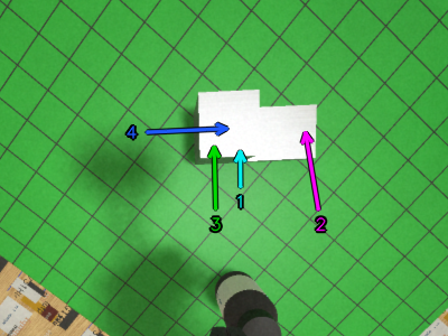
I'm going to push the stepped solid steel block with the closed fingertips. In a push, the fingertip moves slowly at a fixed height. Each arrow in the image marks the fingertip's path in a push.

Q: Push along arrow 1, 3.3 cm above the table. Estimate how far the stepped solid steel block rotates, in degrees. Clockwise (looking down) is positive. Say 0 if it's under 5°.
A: 0

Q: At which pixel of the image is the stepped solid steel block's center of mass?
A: (238, 133)

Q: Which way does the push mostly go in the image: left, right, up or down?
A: up

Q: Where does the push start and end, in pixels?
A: From (240, 186) to (240, 152)
